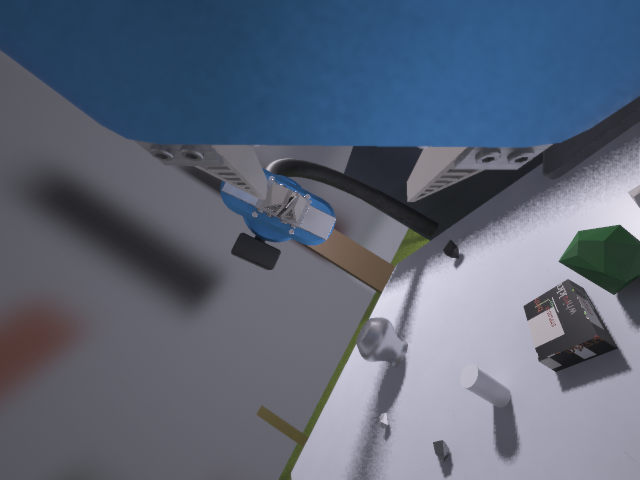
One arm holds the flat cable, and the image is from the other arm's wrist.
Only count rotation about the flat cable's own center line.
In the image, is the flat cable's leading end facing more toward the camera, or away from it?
Toward
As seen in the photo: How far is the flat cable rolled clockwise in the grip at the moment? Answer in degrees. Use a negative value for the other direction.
15
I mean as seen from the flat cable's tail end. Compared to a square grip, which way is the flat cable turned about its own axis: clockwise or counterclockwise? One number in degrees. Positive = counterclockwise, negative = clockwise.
15
